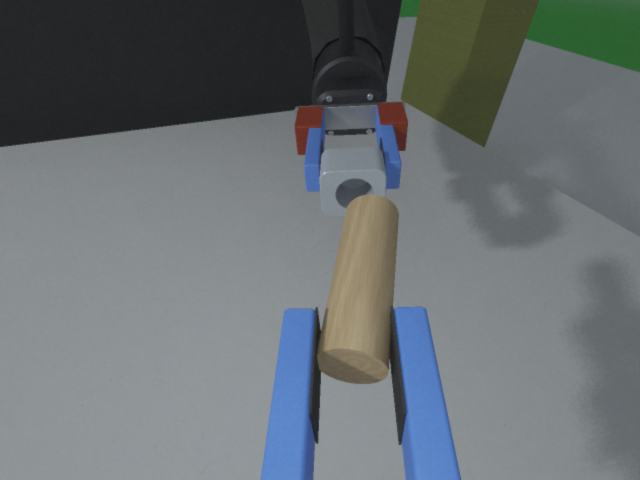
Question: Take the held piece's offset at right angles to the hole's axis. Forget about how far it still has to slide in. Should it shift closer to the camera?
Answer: No
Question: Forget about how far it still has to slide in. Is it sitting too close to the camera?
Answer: Yes
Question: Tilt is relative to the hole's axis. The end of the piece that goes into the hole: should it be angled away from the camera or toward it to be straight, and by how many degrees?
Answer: Away from the camera, 3.1°
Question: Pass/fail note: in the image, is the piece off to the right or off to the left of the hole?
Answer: Off to the right
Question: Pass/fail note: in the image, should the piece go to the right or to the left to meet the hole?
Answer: To the left
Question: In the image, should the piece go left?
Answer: Yes
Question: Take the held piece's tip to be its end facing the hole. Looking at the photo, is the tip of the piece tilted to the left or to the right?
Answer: To the right.
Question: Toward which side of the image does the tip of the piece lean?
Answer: Right
